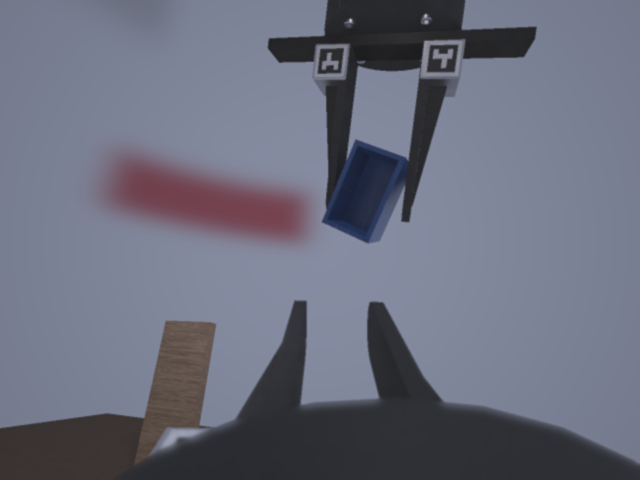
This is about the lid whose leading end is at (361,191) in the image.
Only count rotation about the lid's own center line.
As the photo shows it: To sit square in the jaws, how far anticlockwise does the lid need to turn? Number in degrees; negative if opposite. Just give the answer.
17

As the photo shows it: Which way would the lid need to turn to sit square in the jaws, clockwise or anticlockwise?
Anticlockwise

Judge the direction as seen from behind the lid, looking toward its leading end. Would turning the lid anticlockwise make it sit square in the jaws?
No
